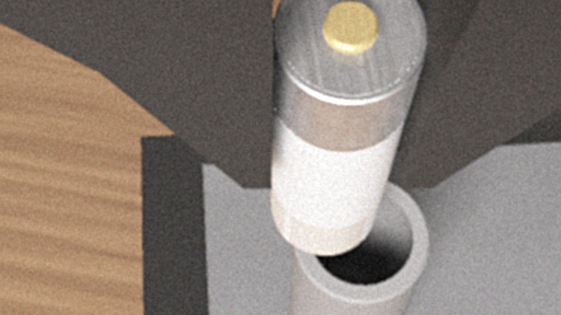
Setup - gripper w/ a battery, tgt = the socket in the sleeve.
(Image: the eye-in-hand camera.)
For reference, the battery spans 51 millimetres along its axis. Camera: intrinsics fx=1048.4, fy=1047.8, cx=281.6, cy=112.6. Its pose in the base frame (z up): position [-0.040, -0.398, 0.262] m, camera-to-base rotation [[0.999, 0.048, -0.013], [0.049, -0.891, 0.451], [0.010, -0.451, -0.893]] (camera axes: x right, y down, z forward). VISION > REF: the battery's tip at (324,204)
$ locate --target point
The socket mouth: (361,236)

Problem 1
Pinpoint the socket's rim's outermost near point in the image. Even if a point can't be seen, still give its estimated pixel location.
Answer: (353,285)
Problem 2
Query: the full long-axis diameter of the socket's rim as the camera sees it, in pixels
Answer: 104 px
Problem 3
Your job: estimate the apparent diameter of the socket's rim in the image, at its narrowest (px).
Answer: 97 px
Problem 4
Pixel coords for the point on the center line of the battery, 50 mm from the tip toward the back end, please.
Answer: (350,30)
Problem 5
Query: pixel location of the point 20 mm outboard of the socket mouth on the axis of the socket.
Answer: (374,180)
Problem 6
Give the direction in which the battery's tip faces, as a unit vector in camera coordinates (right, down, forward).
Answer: [-0.01, 0.40, 0.92]
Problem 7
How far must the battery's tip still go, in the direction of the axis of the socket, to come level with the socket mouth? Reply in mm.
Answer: 9 mm
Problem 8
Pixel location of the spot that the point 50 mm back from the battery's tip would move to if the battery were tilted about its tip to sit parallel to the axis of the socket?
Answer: (348,2)
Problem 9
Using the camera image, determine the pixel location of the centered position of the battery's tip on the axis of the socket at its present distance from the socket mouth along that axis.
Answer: (367,212)
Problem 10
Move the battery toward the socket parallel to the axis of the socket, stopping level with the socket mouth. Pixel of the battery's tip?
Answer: (321,227)
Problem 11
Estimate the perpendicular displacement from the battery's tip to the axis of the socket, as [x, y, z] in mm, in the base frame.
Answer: [5.8, -0.9, 0.0]
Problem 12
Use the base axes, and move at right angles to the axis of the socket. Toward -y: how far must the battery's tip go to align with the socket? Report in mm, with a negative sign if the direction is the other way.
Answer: 1
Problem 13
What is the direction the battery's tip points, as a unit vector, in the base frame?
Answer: [0.00, 0.06, -1.00]
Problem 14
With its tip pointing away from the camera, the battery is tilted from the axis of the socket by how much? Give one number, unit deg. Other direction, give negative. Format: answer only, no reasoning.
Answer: 3
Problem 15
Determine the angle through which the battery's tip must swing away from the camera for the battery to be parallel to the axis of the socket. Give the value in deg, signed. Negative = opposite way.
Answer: -3
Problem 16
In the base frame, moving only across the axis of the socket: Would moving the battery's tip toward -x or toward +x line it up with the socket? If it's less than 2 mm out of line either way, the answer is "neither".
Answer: +x
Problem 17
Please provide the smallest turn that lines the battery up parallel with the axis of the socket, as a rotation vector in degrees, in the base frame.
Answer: [-3, 0, 0]
